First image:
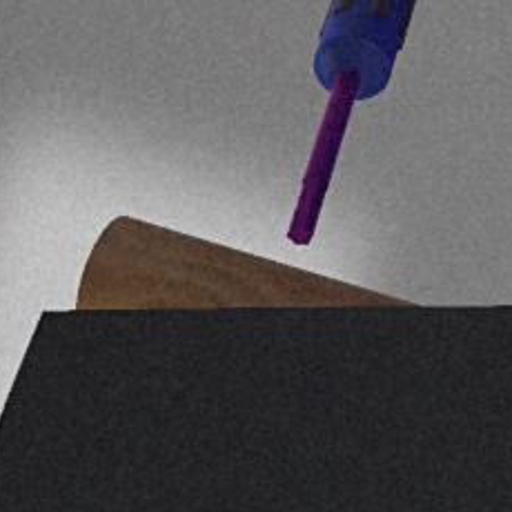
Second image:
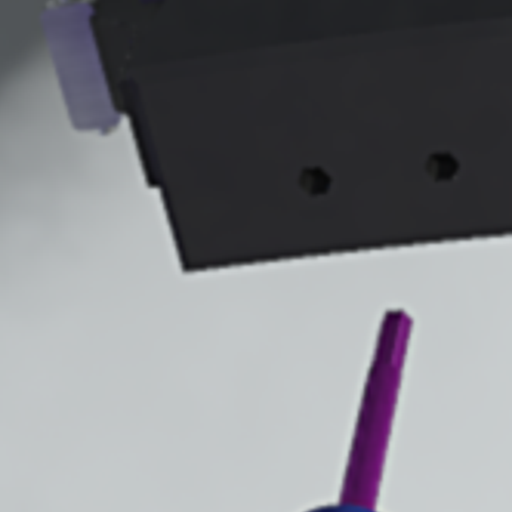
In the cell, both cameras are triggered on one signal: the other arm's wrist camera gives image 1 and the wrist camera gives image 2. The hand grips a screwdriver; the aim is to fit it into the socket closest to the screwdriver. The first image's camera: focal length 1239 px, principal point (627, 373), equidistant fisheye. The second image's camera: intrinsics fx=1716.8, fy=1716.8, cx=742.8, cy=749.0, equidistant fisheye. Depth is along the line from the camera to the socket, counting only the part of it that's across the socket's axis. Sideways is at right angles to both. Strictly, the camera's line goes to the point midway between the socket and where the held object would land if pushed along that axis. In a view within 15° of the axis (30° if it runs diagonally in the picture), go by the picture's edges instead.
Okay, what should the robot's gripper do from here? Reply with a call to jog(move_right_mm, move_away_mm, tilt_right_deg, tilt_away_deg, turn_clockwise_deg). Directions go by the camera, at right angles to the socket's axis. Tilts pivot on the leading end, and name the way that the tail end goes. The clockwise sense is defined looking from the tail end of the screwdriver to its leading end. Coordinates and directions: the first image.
jog(-2.7, -0.7, -1, 0, -1)
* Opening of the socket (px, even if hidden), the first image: (227, 412)
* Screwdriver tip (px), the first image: (299, 237)
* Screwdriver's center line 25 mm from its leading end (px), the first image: (337, 114)
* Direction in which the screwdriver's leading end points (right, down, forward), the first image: [-0.02, 0.75, -0.66]
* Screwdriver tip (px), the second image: (396, 320)
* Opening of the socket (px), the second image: (441, 166)
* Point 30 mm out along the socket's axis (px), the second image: (414, 308)
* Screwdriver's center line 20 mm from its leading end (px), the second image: (370, 440)
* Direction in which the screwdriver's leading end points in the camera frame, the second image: [-0.03, -0.75, 0.66]
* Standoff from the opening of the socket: 2.93 cm
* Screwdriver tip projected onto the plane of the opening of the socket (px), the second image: (425, 181)
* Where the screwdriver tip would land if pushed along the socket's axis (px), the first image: (251, 422)
